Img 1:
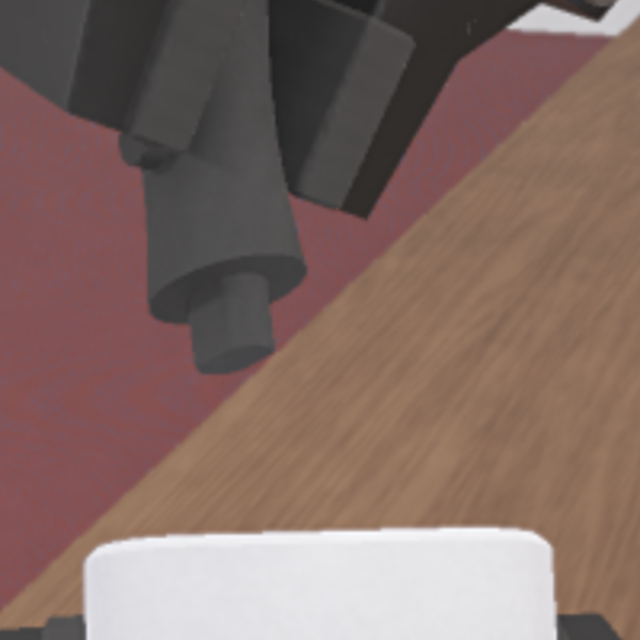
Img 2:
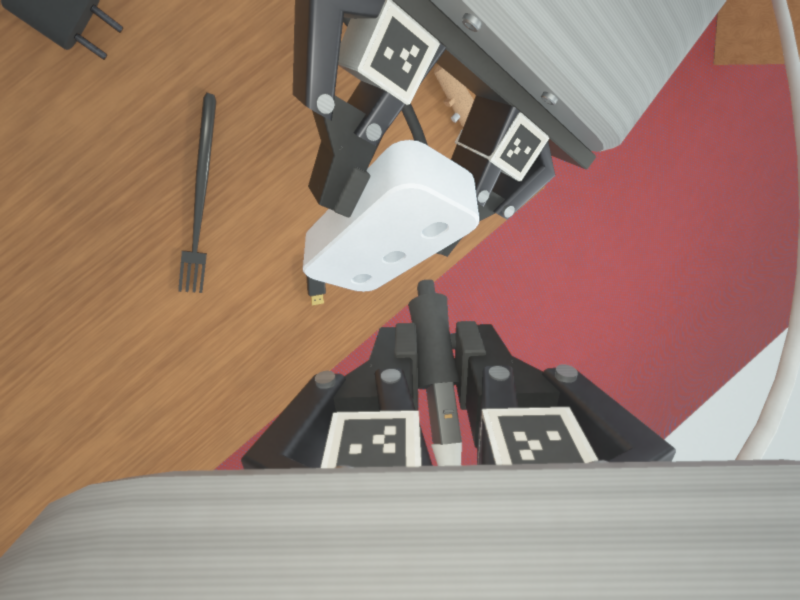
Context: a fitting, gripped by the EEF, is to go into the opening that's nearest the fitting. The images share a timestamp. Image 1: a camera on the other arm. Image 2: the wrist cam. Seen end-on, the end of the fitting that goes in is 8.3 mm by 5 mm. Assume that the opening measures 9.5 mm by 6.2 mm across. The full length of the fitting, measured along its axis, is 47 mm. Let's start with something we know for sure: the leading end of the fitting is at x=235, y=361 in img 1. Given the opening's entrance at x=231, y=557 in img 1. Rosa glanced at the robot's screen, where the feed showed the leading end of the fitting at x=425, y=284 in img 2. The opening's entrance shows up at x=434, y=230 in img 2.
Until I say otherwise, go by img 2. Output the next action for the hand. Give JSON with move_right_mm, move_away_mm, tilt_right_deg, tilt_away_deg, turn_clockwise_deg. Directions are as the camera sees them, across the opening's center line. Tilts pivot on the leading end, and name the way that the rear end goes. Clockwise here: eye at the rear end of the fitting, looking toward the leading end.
{"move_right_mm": 4.2, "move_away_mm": -3.0, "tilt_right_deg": -4, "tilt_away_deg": -4, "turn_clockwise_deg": 34}
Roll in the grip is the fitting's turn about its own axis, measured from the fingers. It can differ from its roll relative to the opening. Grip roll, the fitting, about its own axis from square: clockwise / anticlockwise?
clockwise
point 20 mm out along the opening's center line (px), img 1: x=224, y=313
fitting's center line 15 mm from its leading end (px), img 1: x=213, y=194
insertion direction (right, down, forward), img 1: [0.02, 0.99, -0.11]
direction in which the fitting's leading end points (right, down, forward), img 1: [0.12, 0.99, -0.11]
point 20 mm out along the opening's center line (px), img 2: x=438, y=286
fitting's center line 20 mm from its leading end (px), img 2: x=433, y=346
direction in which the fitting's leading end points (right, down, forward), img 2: [-0.10, -0.94, 0.33]
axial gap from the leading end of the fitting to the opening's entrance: 17.5 mm
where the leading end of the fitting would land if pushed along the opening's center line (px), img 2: x=422, y=236
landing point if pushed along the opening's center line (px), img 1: x=240, y=564
